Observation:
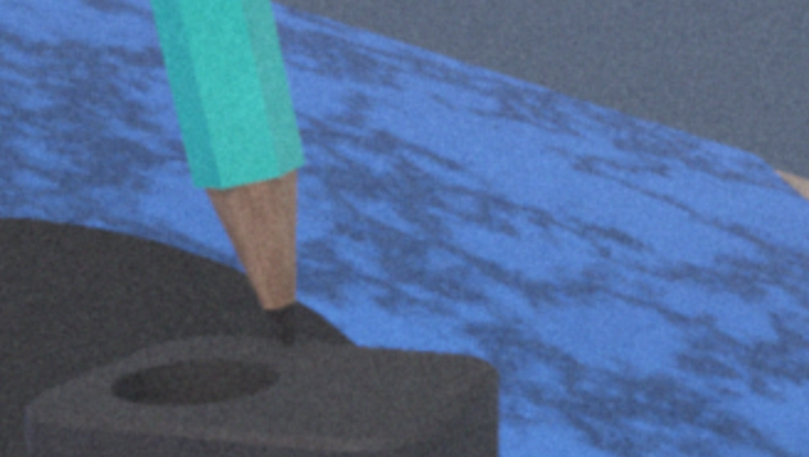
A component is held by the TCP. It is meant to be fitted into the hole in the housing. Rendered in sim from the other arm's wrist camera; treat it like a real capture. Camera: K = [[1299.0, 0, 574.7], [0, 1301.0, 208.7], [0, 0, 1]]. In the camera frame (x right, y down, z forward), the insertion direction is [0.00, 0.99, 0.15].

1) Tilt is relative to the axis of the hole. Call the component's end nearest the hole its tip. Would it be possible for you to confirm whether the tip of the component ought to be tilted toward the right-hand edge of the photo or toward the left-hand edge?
It ought to be tilted toward the left-hand edge.
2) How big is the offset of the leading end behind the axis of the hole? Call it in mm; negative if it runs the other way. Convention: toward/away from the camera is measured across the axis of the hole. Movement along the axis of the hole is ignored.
10
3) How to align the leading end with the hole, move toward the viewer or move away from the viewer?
toward
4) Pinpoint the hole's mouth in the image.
[195, 381]
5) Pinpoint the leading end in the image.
[288, 345]
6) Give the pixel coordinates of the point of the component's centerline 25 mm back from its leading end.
[233, 99]
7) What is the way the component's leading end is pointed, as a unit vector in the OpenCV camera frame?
[0.17, 0.96, 0.22]
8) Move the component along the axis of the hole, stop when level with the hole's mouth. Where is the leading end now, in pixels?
[288, 347]
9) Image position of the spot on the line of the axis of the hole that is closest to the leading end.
[195, 378]
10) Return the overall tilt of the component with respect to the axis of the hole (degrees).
11°
